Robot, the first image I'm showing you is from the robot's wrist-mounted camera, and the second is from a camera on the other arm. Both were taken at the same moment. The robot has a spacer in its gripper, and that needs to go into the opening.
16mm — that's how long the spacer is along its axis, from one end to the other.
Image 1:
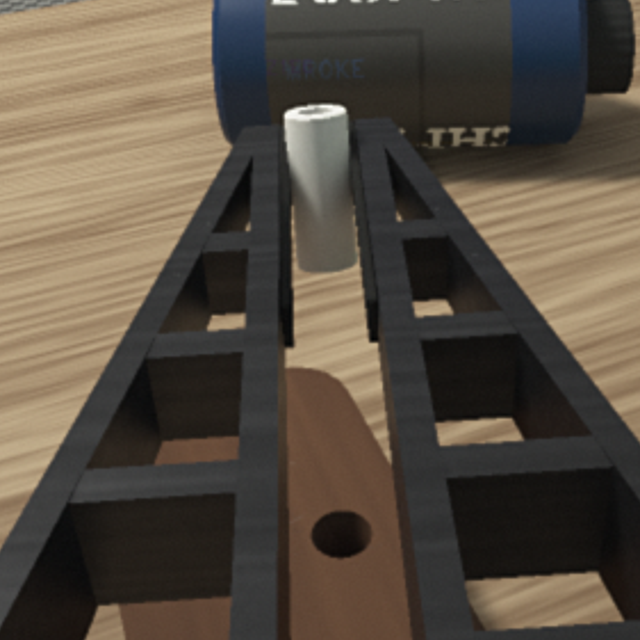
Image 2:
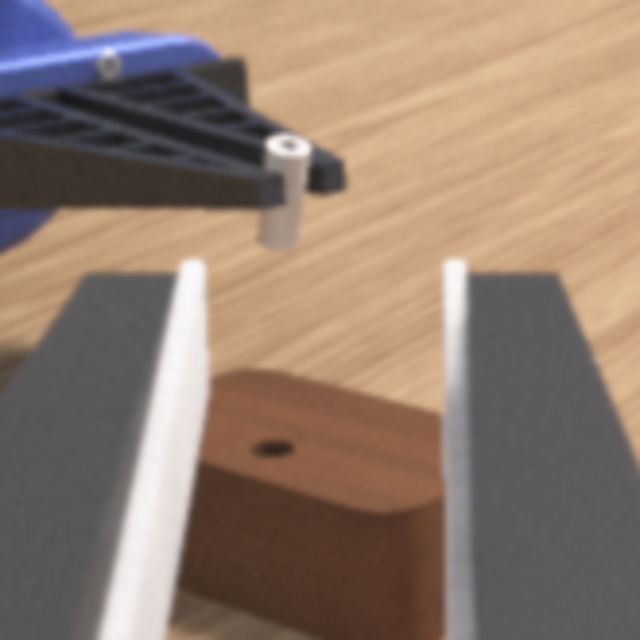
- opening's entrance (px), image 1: [341, 533]
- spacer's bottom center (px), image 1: [327, 263]
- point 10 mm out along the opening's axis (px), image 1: [337, 465]
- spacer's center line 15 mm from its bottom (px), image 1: [315, 116]
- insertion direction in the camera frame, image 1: [0.06, 0.89, 0.44]
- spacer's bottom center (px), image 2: [277, 241]
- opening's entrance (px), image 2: [272, 449]
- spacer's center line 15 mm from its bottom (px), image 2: [288, 148]
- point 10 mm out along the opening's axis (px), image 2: [270, 385]
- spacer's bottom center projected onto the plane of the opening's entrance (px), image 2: [284, 457]
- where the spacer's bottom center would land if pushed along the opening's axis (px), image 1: [342, 507]

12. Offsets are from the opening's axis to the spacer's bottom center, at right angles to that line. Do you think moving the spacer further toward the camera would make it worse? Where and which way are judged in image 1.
No

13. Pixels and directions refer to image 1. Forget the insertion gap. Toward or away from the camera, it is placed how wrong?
Too far away from the camera

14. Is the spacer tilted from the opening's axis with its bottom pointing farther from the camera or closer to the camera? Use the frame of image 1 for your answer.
closer

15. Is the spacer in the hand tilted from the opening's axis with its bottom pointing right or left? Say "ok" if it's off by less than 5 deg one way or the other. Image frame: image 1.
ok

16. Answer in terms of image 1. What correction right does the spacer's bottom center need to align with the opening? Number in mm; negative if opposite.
-0.3

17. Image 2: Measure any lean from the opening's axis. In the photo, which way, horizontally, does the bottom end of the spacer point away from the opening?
Left
